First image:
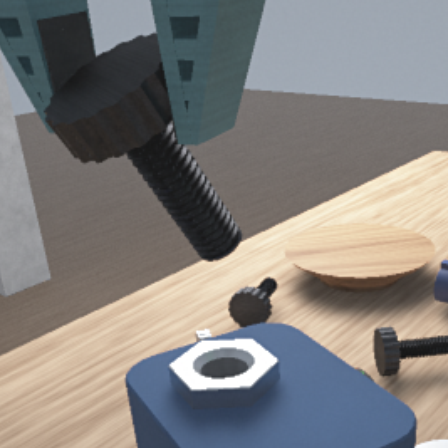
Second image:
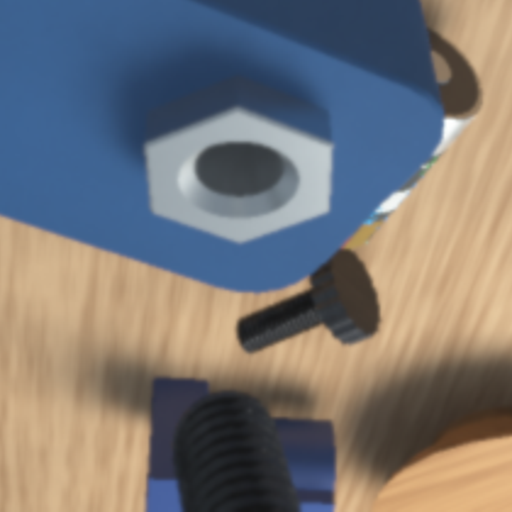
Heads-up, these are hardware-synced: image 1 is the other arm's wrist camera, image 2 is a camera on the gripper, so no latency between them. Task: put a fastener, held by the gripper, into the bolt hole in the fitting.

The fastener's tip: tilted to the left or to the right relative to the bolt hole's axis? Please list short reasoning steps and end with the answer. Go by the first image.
Tip at (221,244)
30 mm back along its center line: (151,143)
If it were straight, that would be at (209,114)
The difference has a component of 59.0 px to the left
At about 4.76 px/mm, that's 59.0 / 4.76 = 12.4 mm
Its back end leans asin(12.4 / 30) = 24° that way, so its tip points to the right
So: Right

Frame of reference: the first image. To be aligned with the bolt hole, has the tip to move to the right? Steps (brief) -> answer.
Tip at (221,244), bolt hole at (223,362)
Gap along the axis ≈ 32.2 mm
Pushed straight in, it lands at (232,361)
Its miss has a component of 8.7 px to the right
Scale that way ≈ 3.87 px/mm
Offset = 8.7 / 3.87 = 2.2 mm
So: No

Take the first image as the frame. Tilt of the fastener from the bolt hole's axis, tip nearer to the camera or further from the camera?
Further
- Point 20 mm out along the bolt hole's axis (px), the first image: (216,292)
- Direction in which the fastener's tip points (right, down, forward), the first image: [0.40, 0.61, 0.69]
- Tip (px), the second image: (223,437)
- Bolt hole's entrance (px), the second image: (239,180)
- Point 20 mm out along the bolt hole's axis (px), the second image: (239,323)
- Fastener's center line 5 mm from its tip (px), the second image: (231,470)
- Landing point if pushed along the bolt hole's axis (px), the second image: (225,187)

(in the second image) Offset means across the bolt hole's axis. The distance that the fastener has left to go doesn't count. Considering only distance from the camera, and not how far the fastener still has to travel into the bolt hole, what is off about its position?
It is too far from the camera

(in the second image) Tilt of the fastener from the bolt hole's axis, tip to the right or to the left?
Left
